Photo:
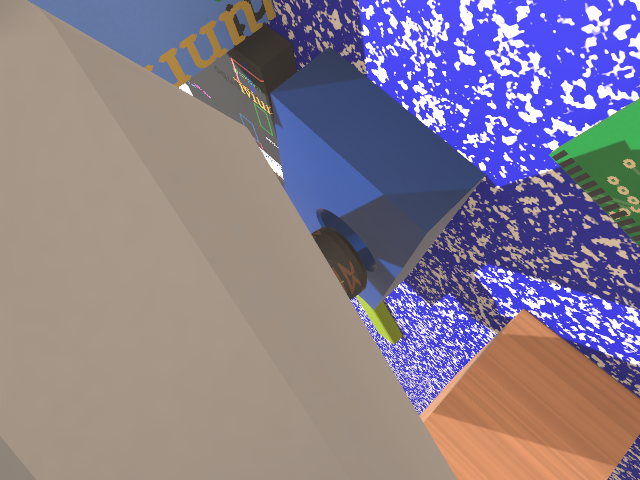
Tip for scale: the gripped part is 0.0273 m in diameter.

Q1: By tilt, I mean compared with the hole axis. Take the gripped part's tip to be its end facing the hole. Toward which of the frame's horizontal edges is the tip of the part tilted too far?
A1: Toward the bottom edge

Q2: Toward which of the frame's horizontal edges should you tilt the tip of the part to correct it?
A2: Toward the top edge

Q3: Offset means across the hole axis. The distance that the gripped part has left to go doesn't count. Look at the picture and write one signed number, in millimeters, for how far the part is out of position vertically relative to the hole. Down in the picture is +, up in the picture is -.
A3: +4 mm

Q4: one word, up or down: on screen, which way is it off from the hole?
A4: down

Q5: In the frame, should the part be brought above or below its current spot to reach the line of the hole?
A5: Above

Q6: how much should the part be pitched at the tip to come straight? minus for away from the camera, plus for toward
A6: +2.7°

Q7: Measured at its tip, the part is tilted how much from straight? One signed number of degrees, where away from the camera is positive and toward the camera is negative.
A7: +2.7°

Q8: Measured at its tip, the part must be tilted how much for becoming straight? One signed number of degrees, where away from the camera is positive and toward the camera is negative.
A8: -2.7°
